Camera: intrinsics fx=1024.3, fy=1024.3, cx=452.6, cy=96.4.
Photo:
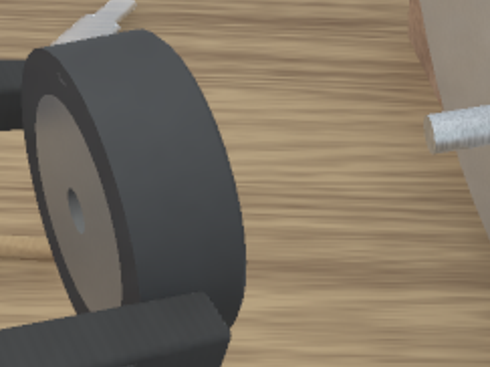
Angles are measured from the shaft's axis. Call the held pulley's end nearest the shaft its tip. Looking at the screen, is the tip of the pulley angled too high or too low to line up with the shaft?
Too high

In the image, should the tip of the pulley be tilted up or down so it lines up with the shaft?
down

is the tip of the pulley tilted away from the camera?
yes

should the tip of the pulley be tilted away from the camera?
no

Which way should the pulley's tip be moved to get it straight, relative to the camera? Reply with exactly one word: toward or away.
toward

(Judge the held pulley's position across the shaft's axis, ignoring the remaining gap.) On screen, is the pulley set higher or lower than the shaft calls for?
lower

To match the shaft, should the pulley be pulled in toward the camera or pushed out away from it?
Pulled in

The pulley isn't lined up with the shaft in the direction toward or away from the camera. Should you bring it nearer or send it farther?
Nearer

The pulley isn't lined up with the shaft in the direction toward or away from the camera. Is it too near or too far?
Too far
